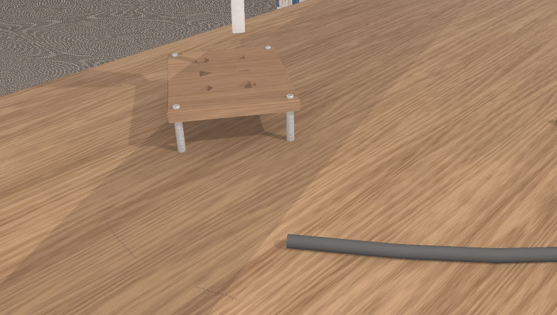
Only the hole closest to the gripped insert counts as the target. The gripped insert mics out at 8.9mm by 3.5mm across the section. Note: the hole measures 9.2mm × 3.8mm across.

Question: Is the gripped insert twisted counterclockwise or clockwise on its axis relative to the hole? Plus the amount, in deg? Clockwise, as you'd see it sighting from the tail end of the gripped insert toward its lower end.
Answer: Hard to tell from this view: probably between 13 degrees clockwise and 23 degrees counterclockwise. A closer look or another angle would help.

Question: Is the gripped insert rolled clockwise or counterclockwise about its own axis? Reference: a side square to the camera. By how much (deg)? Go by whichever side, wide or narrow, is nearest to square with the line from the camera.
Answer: Hard to tell from this view: somewhere between 10 degrees clockwise and 26 degrees counterclockwise. I'd look again from closer, or from another side.
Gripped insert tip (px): (238, 32)
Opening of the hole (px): (243, 70)
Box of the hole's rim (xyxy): [236, 69, 249, 71]
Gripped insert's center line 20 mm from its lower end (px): (237, 2)
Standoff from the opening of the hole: 27.7 mm
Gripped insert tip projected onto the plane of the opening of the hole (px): (241, 70)
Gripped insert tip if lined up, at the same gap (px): (240, 32)
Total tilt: 1 degree
